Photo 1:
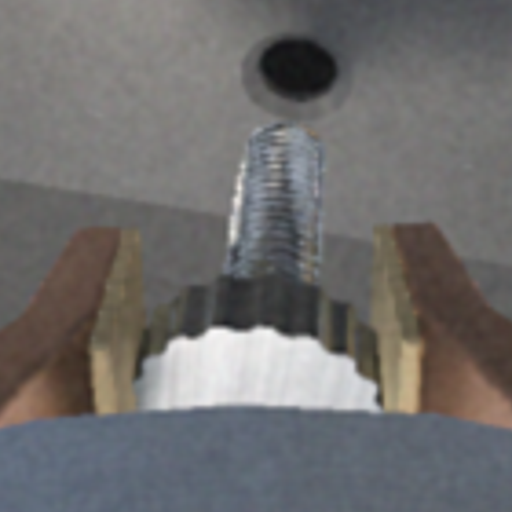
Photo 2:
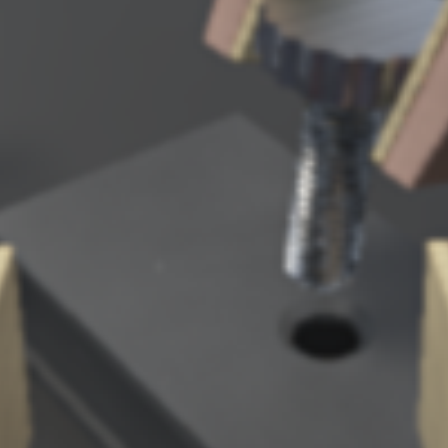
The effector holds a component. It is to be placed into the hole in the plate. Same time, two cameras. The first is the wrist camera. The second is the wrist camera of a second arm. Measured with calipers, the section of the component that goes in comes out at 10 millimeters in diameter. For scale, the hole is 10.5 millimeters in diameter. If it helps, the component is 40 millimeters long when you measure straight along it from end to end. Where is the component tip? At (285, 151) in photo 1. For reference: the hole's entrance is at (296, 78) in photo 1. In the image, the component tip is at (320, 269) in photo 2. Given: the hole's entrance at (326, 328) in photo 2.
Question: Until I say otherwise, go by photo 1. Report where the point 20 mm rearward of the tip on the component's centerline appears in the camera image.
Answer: (272, 265)
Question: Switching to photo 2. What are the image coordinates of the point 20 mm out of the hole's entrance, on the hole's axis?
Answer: (330, 219)
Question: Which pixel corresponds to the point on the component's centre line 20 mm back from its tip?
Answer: (337, 149)
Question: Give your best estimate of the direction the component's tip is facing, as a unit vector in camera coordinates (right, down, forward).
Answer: [-0.09, 0.75, 0.65]
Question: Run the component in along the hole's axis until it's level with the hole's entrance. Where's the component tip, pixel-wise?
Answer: (317, 334)
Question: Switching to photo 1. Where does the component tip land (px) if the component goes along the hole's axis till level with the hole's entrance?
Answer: (296, 89)
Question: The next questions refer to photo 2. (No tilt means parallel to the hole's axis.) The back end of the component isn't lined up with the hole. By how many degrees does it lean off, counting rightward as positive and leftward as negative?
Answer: +5°
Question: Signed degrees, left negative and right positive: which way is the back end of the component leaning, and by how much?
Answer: +5°
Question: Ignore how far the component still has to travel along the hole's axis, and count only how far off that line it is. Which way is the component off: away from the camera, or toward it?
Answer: toward
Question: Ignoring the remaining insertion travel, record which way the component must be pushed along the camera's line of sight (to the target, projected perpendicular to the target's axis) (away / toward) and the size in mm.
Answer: Away, 1.4 mm
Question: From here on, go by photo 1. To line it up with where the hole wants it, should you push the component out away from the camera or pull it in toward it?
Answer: Pull in
